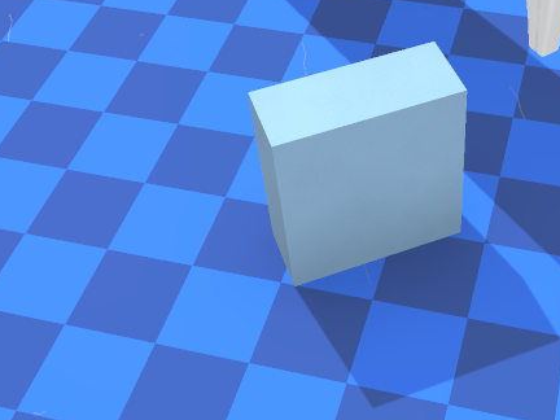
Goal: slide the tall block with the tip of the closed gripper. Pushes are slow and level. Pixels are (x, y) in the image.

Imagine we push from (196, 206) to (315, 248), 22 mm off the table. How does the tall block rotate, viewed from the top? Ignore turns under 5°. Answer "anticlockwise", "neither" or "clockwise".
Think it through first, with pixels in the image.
In the image, it goes mostly right.
The center of mass is at (362, 167). Projected to the push's height, it's at (363, 192).
The push's line passes below the center of mass.
Pushing right, below the center of mass, turns it counterclockwise.
Answer: anticlockwise
